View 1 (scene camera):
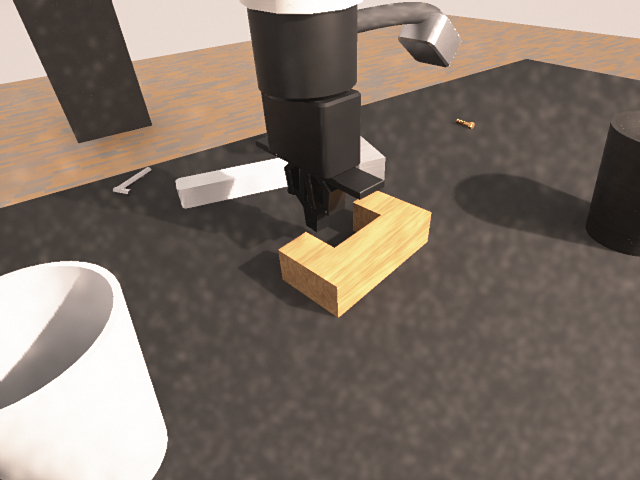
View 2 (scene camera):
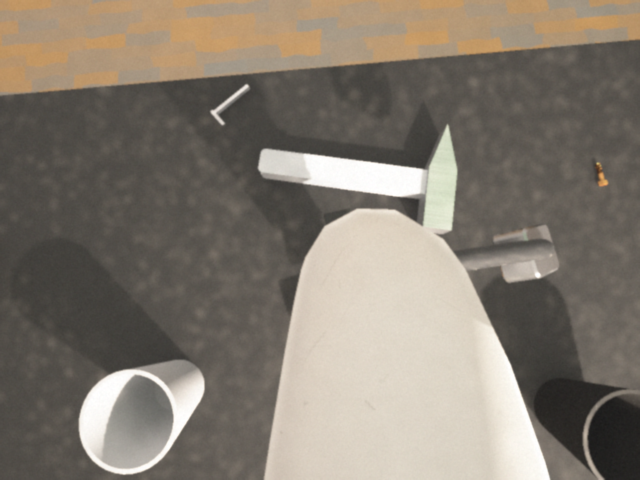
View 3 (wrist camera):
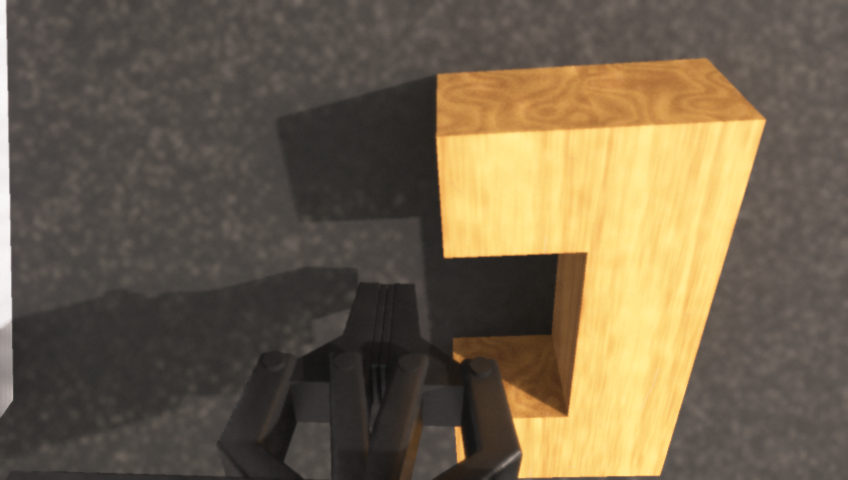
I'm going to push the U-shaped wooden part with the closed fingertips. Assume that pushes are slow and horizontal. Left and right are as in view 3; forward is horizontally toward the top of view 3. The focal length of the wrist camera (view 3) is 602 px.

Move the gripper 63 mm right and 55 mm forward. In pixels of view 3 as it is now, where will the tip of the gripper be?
(690, 109)

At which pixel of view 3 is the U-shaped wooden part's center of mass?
(582, 300)

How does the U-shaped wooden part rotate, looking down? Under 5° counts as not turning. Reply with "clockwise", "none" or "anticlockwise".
clockwise

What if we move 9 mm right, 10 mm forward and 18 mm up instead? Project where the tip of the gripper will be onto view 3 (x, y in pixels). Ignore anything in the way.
(420, 326)
